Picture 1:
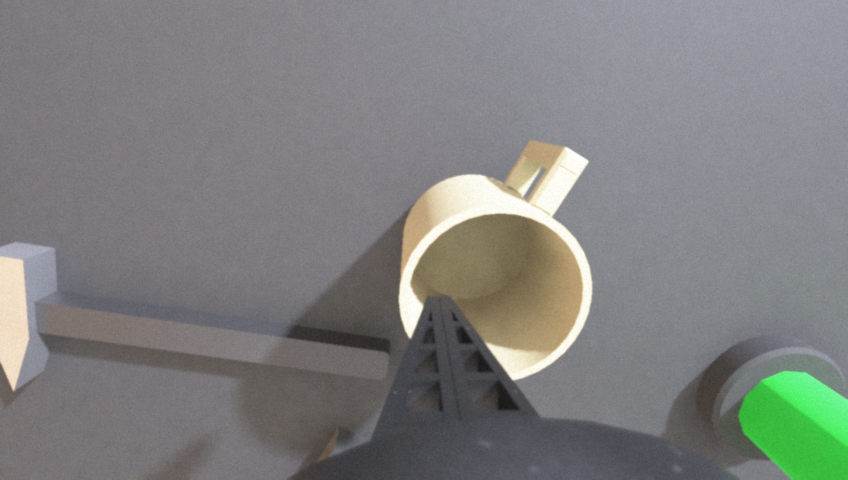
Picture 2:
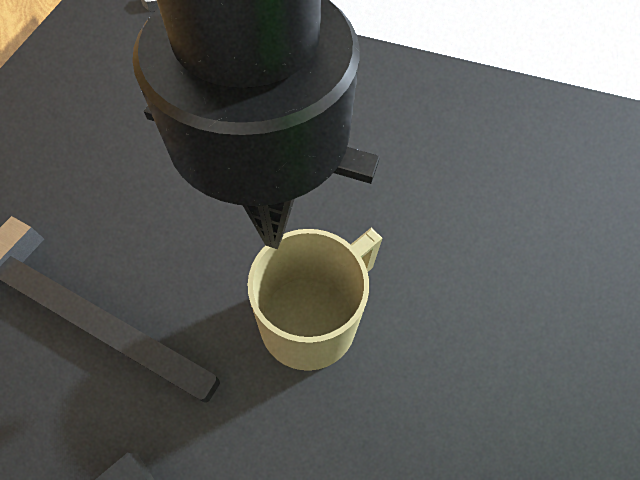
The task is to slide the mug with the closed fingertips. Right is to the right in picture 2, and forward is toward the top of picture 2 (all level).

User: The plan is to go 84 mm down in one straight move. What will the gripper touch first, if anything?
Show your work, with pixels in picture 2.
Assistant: Path of the gripper's tip: (274, 241) to (280, 288)
Height above the table: 117 mm to 33 mm
After 49 mm, a finger hits the mug at (269, 248).
Answer: The mug
